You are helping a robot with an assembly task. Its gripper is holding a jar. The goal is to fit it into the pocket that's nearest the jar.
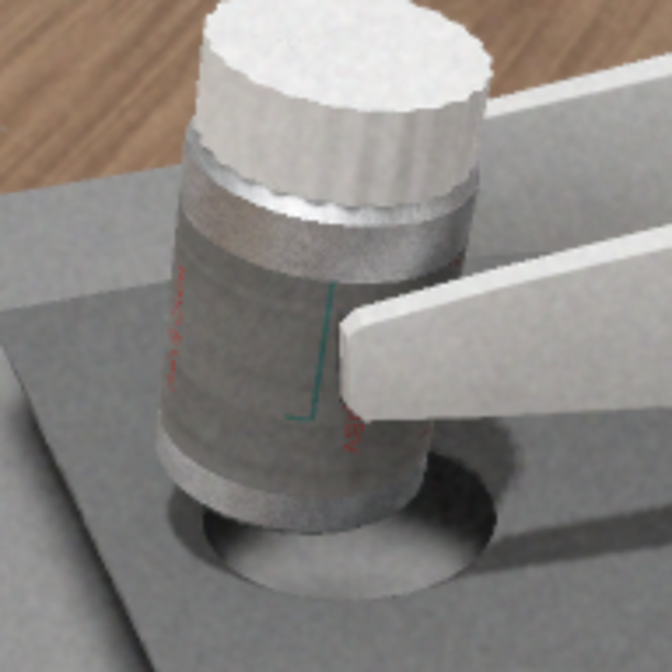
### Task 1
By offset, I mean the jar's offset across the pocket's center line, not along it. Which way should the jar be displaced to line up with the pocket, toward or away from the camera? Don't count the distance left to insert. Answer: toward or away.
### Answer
away
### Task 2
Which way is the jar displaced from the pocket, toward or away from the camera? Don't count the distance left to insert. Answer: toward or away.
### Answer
toward
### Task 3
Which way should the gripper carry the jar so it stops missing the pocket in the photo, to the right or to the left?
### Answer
It should carry it to the right.
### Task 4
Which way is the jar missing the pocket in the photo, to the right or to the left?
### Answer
It's missing it to the left.
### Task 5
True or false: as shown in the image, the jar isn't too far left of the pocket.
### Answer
False
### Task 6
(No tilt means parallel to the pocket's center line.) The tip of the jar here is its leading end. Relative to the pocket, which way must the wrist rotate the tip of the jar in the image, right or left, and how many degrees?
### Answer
Right, 8.8 degrees
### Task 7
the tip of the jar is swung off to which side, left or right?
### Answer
left
